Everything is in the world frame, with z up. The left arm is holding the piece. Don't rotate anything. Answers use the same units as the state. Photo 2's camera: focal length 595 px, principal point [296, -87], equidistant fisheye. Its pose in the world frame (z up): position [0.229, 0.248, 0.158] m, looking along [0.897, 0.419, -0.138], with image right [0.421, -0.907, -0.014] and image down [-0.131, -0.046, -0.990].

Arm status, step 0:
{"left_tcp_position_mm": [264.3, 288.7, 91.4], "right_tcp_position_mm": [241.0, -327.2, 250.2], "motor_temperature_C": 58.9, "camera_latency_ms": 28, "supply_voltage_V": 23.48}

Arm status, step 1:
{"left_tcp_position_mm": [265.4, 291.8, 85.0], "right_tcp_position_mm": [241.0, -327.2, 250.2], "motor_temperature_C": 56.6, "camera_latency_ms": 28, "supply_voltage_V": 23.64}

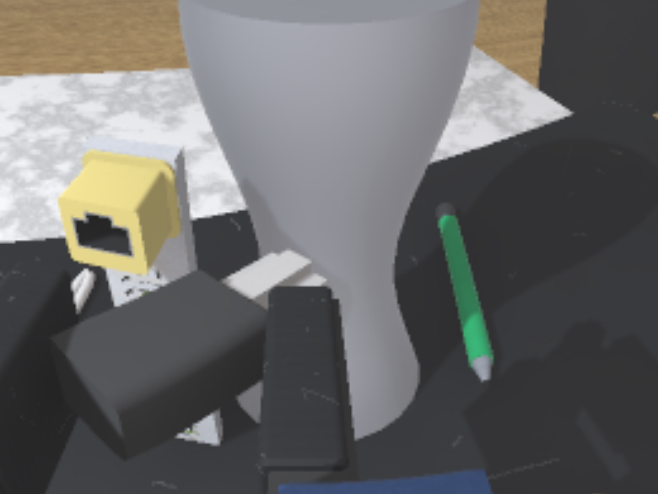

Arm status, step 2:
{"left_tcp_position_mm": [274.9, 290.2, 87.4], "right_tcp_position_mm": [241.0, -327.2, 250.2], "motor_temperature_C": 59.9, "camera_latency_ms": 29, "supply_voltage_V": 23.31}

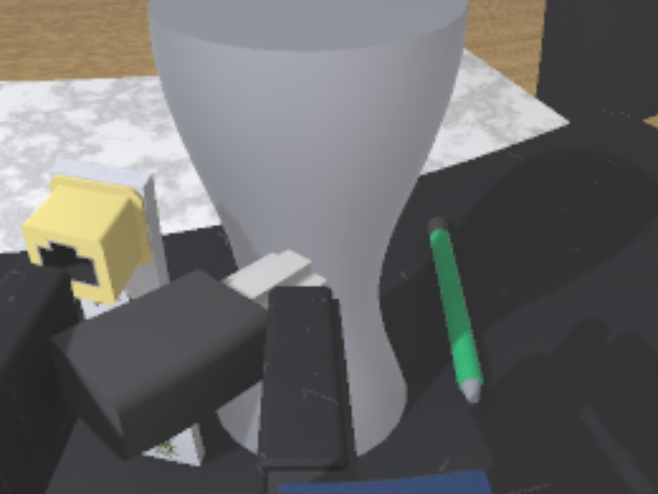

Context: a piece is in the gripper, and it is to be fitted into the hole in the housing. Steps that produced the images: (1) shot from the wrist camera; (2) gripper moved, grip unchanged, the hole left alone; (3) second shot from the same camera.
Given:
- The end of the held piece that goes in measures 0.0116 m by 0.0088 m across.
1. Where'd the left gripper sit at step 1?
[265.4, 291.8, 85.0]
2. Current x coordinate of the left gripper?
274.9
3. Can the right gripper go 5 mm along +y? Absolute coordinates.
[241.0, -322.2, 250.2]
